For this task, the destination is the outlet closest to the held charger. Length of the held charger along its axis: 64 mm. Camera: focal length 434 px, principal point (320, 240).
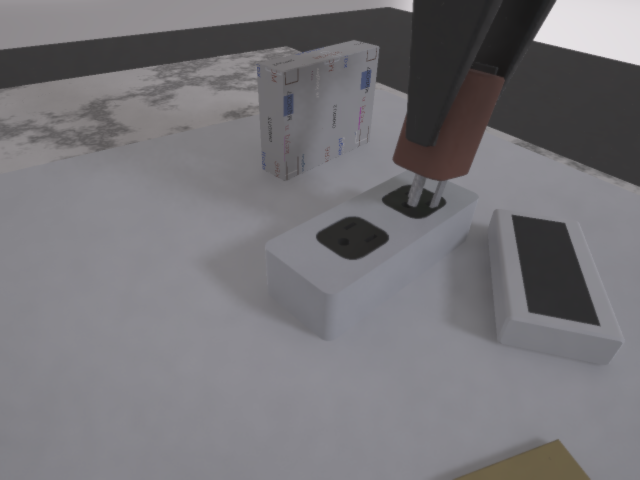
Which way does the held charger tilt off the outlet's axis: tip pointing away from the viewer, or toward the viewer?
toward
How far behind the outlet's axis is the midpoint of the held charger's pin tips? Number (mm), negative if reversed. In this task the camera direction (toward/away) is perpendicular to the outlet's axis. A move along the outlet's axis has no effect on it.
-6.2
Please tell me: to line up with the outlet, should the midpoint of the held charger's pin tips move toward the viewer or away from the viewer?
away
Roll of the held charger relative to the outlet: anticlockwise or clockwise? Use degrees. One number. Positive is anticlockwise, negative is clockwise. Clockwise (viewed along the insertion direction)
+4
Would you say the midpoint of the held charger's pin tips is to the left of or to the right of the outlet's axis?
right
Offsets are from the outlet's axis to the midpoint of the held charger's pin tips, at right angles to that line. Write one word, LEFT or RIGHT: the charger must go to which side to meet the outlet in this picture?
LEFT
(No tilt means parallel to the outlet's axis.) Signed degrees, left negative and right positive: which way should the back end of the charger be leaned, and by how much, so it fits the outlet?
-8°
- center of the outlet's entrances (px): (414, 200)
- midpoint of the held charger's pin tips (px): (417, 203)
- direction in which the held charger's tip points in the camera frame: [-0.22, 0.87, 0.45]
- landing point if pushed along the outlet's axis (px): (416, 207)
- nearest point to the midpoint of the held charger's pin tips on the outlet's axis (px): (414, 196)
